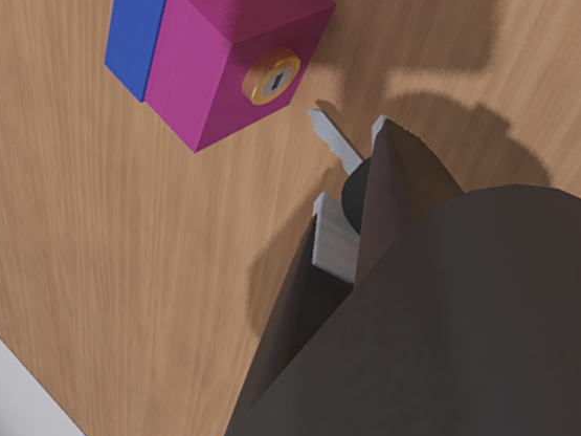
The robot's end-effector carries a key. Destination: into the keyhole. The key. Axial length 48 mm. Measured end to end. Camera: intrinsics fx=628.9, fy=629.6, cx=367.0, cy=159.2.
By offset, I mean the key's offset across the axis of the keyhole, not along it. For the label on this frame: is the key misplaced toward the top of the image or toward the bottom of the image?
Top
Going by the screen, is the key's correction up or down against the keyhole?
The correction is down on the screen.
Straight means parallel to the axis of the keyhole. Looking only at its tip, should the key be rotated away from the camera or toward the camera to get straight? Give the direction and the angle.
Toward the camera, 4°
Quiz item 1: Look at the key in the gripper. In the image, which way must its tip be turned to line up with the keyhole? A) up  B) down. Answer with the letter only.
B
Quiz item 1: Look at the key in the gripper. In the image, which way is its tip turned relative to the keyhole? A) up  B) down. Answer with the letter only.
A
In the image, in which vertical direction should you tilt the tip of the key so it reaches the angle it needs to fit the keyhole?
Down
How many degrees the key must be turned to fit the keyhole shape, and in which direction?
21° counterclockwise
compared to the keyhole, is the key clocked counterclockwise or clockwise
clockwise
